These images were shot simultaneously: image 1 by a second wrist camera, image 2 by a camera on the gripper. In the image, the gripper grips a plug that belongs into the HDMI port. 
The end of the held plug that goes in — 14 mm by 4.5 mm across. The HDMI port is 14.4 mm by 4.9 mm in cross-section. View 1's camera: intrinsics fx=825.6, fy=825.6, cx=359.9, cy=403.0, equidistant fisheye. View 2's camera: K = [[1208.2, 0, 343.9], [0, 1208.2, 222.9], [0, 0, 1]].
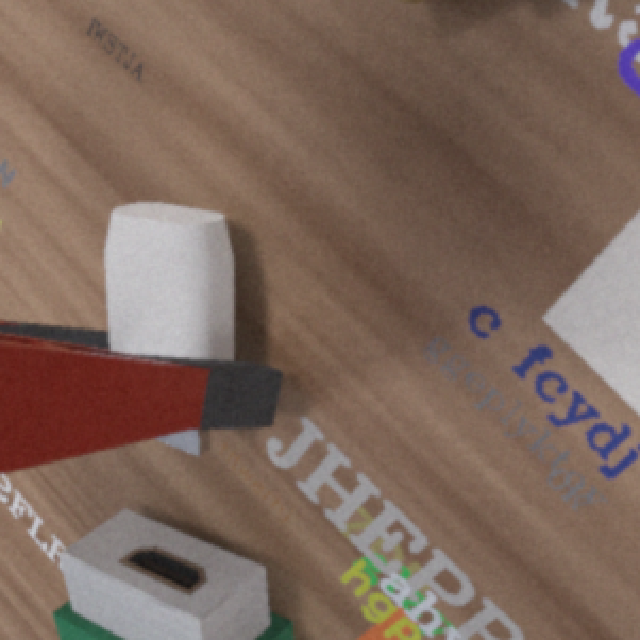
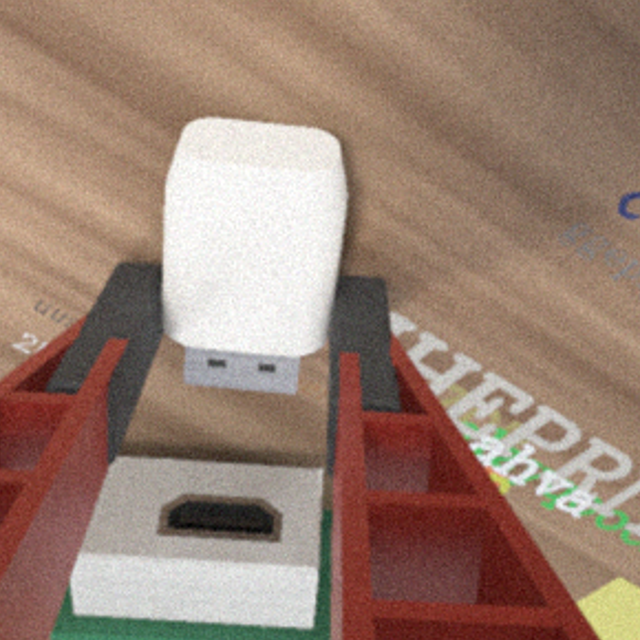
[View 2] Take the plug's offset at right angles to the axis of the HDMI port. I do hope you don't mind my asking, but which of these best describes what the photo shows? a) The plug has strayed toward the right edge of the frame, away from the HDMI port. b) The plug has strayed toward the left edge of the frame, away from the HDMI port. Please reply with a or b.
a
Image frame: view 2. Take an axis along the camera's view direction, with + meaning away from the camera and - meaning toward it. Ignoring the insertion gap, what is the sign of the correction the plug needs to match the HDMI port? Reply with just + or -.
-
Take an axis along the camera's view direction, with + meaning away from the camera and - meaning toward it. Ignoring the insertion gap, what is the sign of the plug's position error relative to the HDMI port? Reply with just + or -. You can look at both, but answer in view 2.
+
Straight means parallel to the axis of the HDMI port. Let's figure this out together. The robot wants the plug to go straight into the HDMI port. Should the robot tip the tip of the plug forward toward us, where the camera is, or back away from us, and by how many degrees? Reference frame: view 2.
Back away from us, 2 degrees.
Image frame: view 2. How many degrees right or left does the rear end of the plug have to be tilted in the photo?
2° left.
